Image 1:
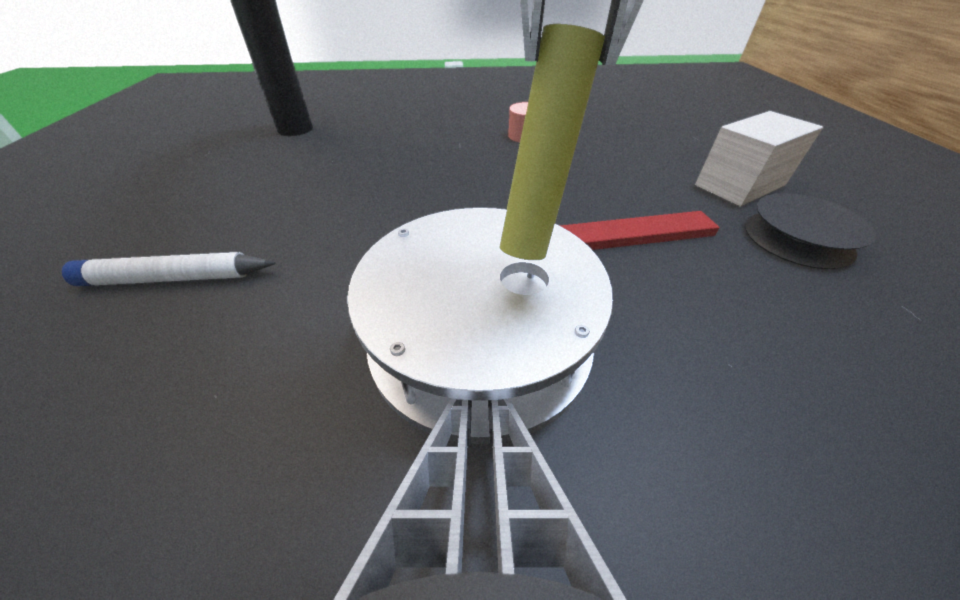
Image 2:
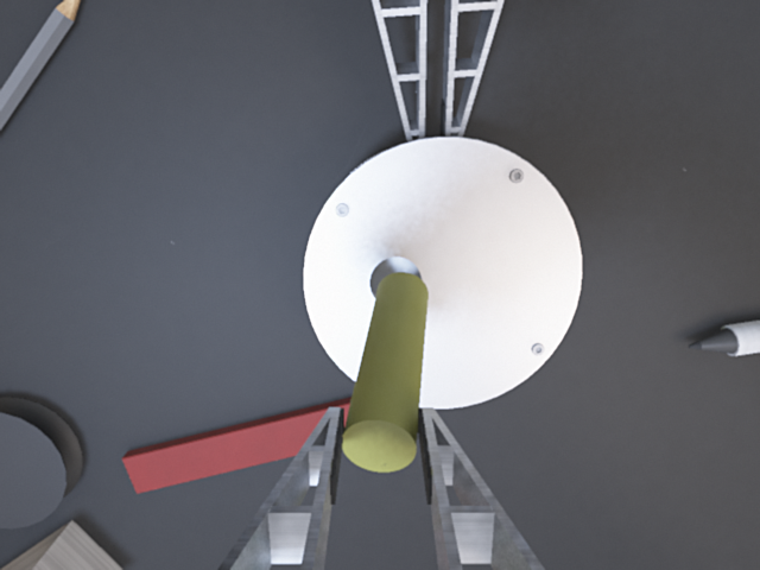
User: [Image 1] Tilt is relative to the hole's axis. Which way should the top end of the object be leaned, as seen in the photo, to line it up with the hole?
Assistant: Left
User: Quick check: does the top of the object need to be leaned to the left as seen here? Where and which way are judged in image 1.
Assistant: Yes.
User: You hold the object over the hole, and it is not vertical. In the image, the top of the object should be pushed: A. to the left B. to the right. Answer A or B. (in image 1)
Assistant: A
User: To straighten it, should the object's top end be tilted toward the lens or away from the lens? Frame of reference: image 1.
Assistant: Toward the lens, 19 degrees.
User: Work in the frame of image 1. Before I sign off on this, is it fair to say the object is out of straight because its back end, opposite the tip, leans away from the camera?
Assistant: Yes
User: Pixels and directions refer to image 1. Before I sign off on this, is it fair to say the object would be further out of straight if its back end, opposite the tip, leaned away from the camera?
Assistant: Yes
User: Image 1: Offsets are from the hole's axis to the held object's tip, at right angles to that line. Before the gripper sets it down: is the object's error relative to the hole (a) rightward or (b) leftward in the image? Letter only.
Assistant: b
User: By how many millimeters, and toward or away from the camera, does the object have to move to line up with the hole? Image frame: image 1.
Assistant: 1.0 mm toward the camera.
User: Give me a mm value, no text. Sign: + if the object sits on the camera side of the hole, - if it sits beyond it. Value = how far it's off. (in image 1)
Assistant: -1.0
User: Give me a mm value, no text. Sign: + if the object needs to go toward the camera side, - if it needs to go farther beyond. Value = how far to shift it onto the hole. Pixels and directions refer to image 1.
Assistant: 1.0
